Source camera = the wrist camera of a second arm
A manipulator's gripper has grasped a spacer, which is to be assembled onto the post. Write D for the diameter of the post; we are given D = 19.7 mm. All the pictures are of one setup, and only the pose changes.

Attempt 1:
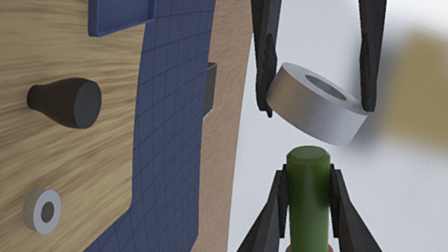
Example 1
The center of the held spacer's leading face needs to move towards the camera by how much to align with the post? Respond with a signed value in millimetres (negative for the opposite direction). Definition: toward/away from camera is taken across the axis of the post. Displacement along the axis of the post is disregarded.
1.8

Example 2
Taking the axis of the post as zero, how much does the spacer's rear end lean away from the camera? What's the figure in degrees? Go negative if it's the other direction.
-2.2

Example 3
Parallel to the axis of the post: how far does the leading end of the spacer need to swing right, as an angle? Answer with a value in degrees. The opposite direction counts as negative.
30.2

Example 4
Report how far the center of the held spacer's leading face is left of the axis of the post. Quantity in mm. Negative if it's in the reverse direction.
-0.2

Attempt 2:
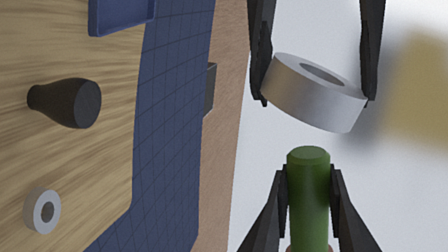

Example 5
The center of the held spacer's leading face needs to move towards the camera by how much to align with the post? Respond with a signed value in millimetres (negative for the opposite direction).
-1.6

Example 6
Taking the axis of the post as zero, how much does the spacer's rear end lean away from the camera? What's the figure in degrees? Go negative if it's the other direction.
-2.6

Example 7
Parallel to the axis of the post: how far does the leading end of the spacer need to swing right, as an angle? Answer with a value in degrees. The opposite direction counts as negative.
25.8

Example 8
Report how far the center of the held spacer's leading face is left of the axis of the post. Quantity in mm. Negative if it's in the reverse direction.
0.7

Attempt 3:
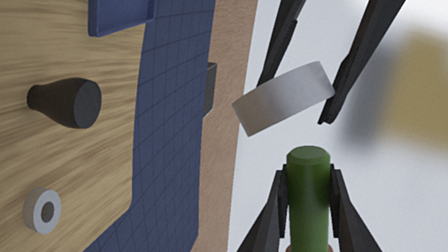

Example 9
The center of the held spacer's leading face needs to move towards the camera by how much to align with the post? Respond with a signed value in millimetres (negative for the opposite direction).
0.1

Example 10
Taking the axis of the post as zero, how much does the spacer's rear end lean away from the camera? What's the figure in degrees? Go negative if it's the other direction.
14.7

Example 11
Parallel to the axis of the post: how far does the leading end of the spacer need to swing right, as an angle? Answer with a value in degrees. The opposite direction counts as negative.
-25.0

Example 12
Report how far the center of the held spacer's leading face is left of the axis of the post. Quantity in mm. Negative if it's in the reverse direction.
6.6

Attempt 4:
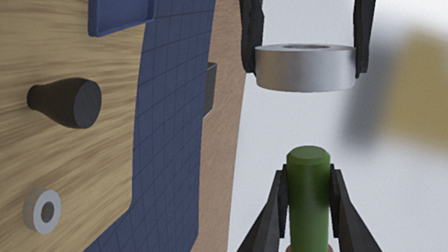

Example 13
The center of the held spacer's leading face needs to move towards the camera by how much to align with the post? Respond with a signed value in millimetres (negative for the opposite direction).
4.2

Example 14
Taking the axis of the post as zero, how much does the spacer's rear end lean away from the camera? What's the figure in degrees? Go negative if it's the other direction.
-0.1

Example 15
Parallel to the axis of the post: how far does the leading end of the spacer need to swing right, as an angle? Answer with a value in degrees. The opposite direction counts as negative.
1.1

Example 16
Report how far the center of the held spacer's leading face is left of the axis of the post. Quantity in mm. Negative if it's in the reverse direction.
0.7

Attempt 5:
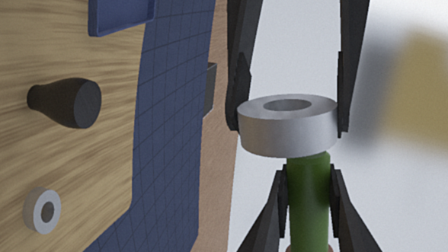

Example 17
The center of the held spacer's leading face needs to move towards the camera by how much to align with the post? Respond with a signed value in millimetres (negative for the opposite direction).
-1.2

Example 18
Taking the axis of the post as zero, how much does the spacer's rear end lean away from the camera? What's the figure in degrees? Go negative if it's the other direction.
-0.2

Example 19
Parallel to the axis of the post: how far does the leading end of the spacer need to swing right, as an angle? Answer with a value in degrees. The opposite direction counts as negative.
-0.7

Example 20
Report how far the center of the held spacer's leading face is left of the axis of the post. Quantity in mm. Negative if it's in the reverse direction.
8.2

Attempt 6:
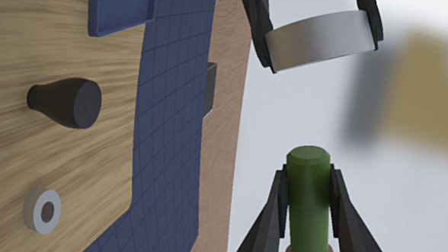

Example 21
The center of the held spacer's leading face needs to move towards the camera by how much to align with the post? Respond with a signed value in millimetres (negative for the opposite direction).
0.0

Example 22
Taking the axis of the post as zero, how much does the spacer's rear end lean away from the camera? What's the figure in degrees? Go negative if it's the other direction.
8.2

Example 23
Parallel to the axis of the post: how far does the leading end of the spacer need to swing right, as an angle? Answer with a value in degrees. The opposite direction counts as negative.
-13.3

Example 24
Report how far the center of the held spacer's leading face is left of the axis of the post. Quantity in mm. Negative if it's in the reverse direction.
-7.1

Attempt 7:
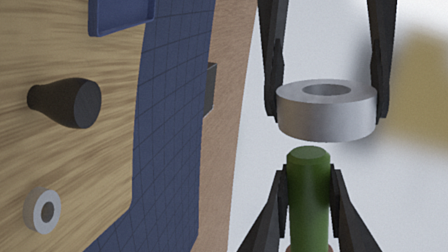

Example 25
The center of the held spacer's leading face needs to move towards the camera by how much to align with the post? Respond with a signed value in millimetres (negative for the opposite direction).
0.4

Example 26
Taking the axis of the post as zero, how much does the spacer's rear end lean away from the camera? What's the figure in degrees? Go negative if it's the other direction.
-2.3

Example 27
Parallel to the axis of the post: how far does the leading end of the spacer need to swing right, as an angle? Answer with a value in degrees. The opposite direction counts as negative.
-0.2

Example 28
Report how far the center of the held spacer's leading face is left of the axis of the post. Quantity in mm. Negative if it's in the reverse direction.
-8.0

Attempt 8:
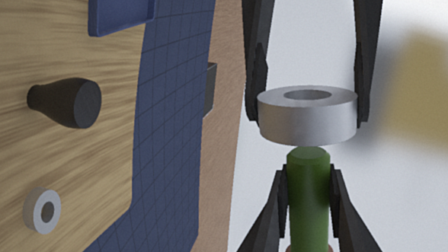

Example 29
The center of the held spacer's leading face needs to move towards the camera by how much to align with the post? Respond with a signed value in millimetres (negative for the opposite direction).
0.0

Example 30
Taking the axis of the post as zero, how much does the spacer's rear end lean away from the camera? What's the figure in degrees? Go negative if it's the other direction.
0.0

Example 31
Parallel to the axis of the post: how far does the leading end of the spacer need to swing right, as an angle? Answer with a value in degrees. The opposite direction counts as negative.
0.0

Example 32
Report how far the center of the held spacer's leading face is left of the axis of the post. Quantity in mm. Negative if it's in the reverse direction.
0.0
